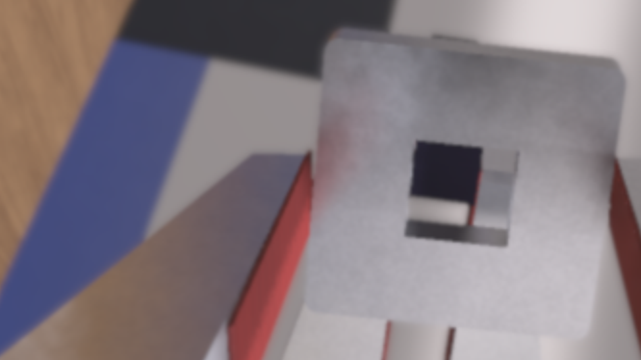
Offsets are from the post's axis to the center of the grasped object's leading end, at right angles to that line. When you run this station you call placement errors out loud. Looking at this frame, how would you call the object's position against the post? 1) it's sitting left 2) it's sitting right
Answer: 2

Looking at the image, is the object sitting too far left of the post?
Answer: No

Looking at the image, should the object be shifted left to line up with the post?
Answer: Yes

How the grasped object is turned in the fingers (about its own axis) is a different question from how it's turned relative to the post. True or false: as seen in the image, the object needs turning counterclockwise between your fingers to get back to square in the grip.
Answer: True

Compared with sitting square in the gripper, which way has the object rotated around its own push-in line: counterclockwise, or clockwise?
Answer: It has rotated clockwise, by 6 degrees.

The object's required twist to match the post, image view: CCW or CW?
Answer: CW

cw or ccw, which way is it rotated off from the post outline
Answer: ccw

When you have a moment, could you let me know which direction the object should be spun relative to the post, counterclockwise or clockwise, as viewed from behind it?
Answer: Clockwise

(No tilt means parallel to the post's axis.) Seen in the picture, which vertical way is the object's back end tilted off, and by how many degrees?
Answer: Down, 11°

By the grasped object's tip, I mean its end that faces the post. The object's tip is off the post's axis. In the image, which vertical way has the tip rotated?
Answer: Up
